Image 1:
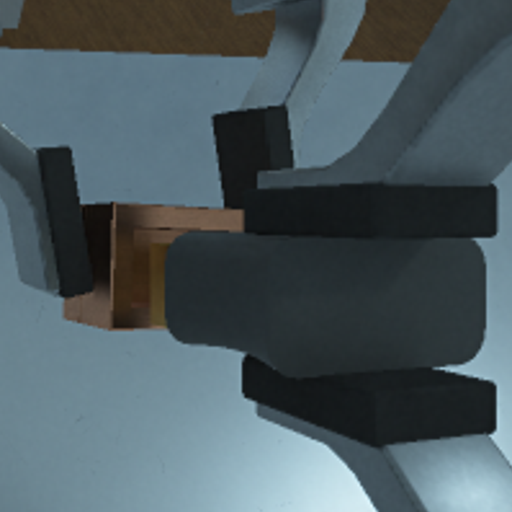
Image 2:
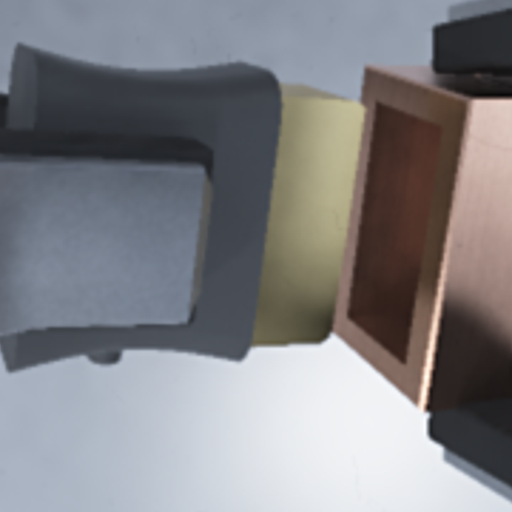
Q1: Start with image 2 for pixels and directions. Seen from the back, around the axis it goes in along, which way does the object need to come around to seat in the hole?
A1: Clockwise
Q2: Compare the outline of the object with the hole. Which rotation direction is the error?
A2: Counterclockwise
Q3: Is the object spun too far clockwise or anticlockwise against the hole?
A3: anticlockwise
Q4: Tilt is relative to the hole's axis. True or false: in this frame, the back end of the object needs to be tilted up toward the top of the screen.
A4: False
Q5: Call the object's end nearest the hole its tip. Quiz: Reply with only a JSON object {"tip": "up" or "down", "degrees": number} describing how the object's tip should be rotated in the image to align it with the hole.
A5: {"tip": "up", "degrees": 3.1}
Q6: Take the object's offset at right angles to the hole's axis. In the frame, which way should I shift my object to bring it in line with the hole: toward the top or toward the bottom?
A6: bottom
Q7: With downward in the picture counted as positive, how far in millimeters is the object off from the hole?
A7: -3.1 mm
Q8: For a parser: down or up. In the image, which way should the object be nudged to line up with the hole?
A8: down
